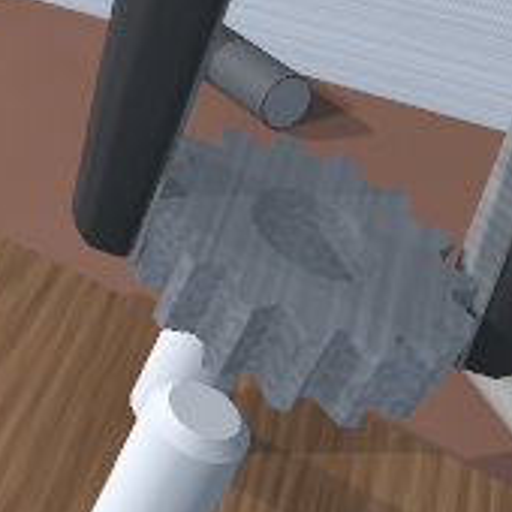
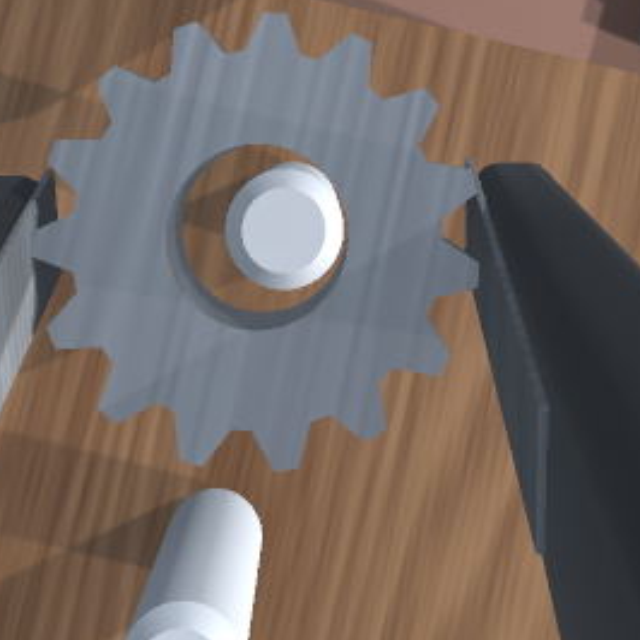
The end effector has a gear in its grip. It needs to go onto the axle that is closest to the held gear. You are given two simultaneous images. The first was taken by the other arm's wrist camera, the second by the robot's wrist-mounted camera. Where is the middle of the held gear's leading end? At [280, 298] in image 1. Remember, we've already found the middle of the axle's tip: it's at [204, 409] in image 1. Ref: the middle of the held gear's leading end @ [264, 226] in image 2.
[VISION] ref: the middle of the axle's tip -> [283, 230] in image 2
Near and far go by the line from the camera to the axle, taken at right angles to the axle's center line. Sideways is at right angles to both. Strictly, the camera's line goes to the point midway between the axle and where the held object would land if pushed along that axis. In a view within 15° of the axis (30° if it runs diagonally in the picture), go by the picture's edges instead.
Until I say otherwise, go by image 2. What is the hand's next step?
Move the gear 1 mm right and 2 mm down in the image. Then guide it straight on.
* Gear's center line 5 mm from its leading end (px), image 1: [299, 265]
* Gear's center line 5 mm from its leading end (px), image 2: [260, 231]
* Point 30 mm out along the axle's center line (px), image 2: [272, 260]
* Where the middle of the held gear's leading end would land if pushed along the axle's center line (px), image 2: [273, 212]
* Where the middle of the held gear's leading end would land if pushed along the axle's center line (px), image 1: [213, 424]
